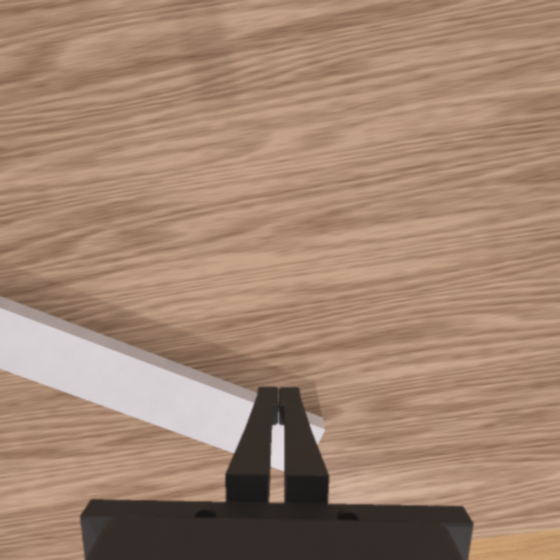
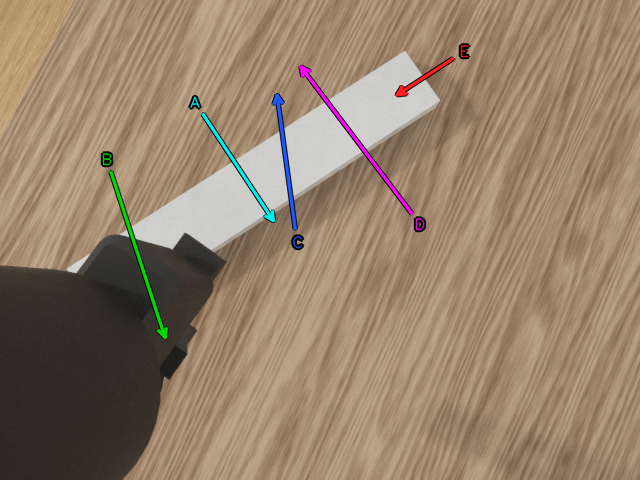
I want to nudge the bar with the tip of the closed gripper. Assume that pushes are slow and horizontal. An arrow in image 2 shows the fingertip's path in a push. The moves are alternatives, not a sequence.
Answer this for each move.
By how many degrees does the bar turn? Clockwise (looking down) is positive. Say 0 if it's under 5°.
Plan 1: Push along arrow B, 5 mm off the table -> -27
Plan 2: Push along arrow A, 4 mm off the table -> -21
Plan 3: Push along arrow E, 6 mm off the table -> 0
